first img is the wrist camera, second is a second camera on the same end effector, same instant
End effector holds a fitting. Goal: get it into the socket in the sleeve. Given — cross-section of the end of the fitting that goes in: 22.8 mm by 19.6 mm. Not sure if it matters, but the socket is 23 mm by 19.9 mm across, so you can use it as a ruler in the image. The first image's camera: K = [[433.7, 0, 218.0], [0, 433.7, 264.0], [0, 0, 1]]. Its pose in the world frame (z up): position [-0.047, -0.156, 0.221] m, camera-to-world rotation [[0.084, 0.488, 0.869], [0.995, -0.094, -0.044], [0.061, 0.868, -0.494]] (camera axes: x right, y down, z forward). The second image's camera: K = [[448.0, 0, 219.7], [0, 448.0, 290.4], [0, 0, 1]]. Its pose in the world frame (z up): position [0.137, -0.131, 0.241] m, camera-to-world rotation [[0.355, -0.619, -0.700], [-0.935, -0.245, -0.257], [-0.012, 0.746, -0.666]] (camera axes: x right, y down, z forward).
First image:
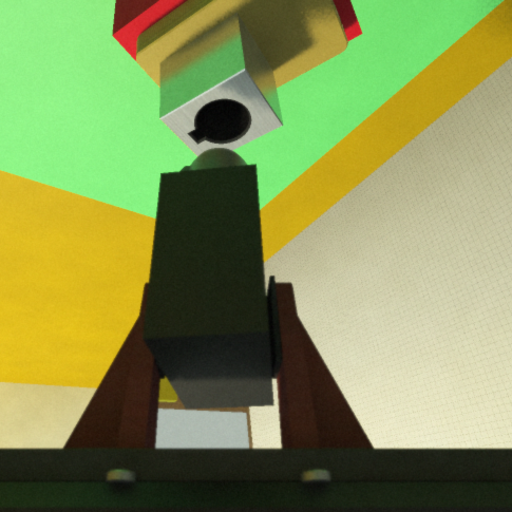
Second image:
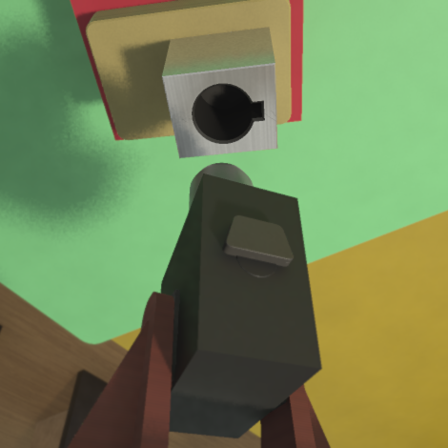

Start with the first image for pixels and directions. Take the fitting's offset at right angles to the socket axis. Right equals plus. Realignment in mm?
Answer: 3 mm
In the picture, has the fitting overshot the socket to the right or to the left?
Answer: It has overshot to the left.
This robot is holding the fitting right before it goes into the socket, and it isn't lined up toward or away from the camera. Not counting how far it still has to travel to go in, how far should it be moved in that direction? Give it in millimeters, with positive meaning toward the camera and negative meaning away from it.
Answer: -7 mm
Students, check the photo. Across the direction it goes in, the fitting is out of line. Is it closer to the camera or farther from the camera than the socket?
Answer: Closer
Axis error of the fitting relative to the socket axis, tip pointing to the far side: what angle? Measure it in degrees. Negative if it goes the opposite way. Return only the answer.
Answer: 6
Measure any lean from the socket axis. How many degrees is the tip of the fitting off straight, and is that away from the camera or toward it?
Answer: 6°, away from the camera
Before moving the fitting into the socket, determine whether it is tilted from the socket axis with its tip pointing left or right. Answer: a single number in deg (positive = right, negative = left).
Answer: 3
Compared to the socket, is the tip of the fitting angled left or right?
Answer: Right.
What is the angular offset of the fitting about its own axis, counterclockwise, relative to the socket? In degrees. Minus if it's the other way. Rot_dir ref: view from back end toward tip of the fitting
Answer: -25
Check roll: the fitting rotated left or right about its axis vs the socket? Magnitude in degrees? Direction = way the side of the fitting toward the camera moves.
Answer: 25° right
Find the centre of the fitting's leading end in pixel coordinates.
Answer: (219, 167)
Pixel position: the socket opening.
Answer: (222, 122)
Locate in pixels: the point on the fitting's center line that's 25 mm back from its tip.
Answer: (219, 226)
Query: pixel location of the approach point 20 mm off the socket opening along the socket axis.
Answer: (226, 162)
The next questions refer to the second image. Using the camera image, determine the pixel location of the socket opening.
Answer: (223, 115)
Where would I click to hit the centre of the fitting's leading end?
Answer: (221, 184)
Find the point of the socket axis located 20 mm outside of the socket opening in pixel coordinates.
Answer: (222, 146)
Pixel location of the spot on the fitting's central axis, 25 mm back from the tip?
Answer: (221, 244)
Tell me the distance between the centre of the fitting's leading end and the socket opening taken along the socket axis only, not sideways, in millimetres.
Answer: 29
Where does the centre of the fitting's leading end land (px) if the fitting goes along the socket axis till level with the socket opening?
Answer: (222, 136)
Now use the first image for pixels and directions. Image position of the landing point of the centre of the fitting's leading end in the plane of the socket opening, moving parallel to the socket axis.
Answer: (214, 107)
